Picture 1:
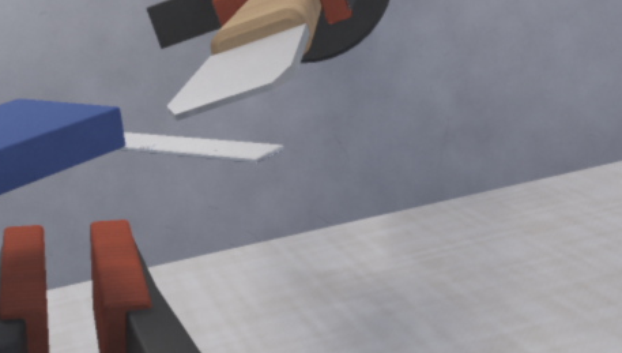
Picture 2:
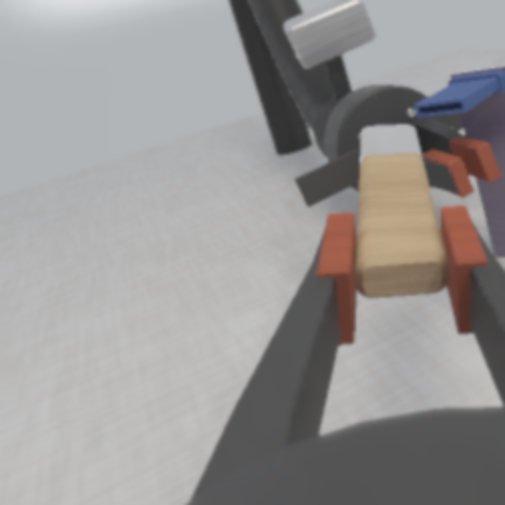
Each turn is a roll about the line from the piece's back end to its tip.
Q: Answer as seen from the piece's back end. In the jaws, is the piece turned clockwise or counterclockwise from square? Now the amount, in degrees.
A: 0°

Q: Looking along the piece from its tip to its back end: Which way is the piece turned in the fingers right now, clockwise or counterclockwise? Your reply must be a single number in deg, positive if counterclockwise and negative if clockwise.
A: 0

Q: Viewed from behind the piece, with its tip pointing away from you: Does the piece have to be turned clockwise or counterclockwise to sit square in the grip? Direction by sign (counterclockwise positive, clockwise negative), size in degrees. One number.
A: 0
